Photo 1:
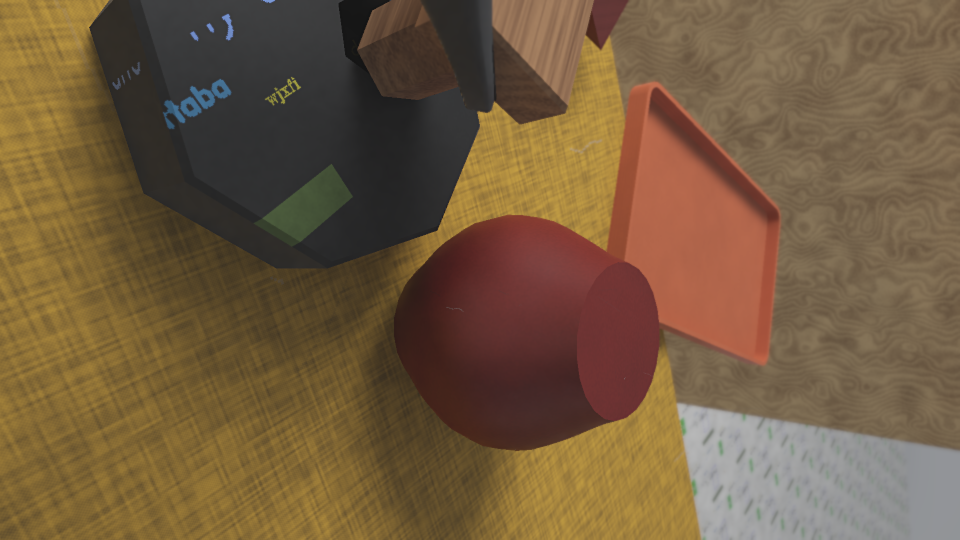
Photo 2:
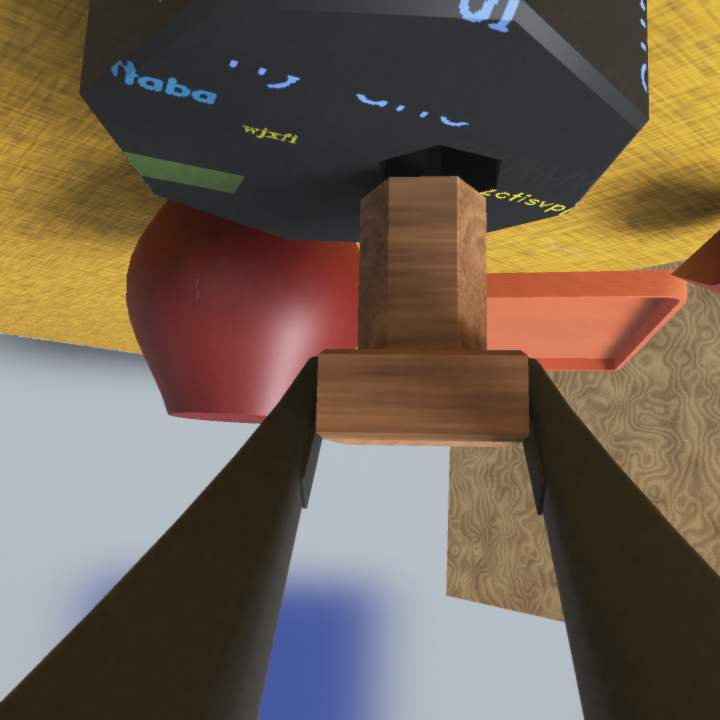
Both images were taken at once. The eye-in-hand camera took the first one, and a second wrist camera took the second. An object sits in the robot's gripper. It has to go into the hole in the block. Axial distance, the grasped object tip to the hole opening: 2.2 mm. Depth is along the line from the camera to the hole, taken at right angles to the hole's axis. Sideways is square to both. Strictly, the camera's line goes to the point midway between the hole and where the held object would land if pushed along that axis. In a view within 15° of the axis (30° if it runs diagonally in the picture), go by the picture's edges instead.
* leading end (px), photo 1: (396, 56)
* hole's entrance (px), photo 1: (377, 35)
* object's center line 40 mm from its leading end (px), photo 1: (520, 3)
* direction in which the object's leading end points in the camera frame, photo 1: [-0.73, 0.02, 0.69]
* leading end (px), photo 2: (422, 199)
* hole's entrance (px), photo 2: (439, 175)
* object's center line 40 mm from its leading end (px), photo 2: (421, 413)
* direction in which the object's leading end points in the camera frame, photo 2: [0.02, -0.99, 0.15]
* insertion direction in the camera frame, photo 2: [0.04, -0.99, 0.15]
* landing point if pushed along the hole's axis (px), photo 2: (423, 187)
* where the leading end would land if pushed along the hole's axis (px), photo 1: (390, 59)

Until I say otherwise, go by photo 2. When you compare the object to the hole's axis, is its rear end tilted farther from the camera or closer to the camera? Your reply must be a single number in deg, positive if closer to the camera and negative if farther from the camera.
0

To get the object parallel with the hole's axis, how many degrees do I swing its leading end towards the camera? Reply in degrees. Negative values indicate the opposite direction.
0

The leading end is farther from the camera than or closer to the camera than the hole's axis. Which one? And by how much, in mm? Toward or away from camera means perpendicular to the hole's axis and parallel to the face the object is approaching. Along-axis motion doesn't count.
farther, 5.5 mm

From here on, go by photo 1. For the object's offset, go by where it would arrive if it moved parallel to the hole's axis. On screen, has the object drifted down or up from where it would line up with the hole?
Down

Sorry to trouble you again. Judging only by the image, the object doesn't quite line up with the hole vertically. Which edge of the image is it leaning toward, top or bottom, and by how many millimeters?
Bottom, 6.2 mm

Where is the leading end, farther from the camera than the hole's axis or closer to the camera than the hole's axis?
farther

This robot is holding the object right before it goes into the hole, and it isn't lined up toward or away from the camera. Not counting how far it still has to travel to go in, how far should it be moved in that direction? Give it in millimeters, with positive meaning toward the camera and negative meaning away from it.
+0.8 mm
